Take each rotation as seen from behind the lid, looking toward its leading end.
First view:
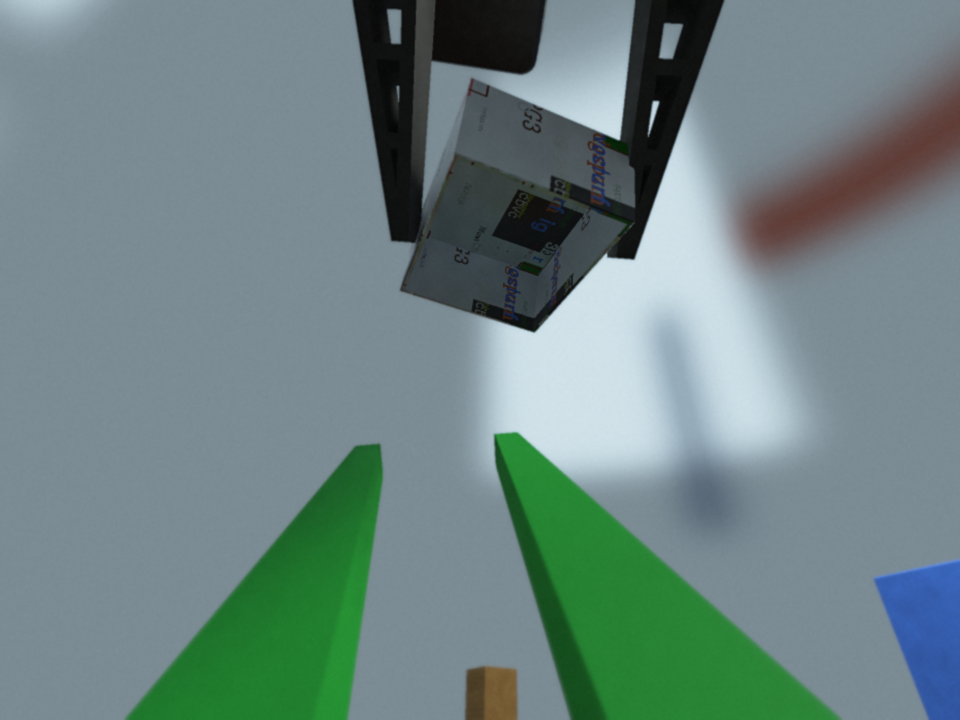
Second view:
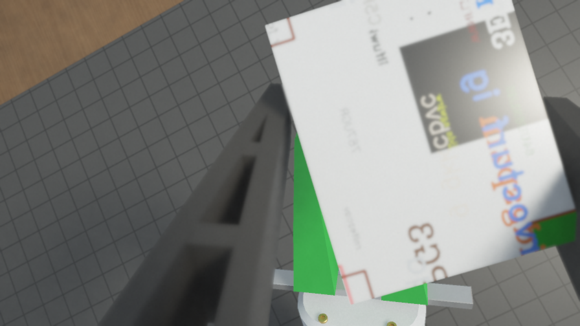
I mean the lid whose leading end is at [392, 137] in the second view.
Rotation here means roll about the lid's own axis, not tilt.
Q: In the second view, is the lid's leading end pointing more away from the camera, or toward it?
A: away
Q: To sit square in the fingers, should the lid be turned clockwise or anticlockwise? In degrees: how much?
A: clockwise, 20°
